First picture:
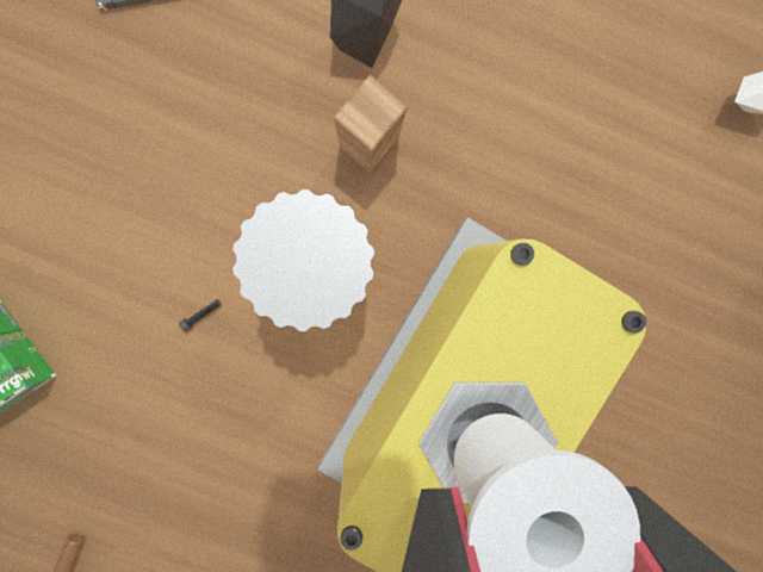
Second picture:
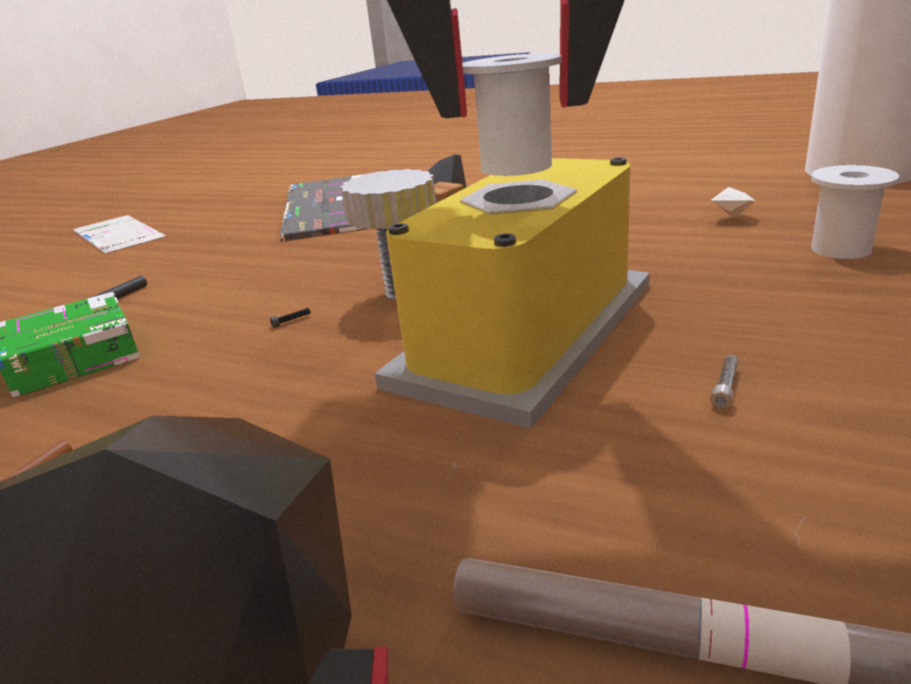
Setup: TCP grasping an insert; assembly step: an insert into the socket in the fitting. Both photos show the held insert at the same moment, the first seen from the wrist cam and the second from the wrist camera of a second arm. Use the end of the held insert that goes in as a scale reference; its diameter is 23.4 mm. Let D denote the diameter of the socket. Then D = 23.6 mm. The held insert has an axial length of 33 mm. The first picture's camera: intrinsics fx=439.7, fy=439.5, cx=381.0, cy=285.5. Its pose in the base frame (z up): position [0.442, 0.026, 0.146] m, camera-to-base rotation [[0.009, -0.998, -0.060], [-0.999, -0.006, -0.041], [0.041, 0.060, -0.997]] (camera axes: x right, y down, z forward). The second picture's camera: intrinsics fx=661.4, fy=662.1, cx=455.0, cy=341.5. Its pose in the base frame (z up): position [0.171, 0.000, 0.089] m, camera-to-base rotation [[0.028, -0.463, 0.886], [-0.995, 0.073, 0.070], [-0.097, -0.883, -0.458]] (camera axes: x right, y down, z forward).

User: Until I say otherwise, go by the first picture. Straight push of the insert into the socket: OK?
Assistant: Yes. It's lined up and straight, so guide it straight in.
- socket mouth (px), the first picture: (489, 444)
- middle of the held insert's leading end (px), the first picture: (499, 458)
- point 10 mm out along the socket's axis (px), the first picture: (500, 460)
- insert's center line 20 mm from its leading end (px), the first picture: (528, 501)
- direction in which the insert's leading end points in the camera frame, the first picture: [-0.04, -0.06, 1.00]
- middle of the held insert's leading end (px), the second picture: (516, 167)
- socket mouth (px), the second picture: (518, 194)
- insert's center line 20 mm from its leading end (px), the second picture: (513, 103)
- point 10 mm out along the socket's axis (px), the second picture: (516, 164)
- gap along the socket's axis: 9.0 mm
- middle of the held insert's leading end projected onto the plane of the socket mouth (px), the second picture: (518, 194)
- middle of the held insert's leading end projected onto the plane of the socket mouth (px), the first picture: (489, 443)
